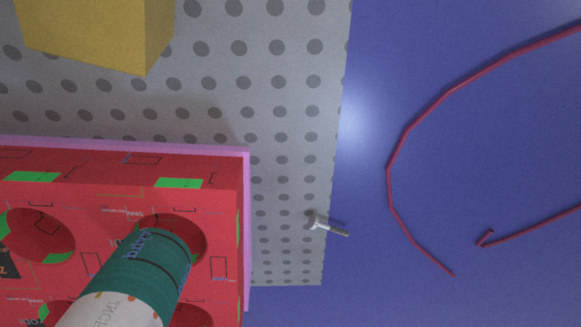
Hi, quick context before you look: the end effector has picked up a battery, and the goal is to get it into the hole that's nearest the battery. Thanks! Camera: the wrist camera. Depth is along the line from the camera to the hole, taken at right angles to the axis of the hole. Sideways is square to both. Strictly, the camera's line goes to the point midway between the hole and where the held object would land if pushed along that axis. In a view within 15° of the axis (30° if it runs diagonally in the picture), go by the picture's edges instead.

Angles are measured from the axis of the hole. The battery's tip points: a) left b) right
b

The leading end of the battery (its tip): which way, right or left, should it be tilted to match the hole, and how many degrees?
Left, 4°

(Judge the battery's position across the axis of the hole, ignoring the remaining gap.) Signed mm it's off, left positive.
2.7 mm

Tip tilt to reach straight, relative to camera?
6° toward the camera.

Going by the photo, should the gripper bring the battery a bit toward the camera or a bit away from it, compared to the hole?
A bit toward the camera, 5.7 mm.

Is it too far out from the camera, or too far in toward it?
Too far out from the camera, 5.7 mm.
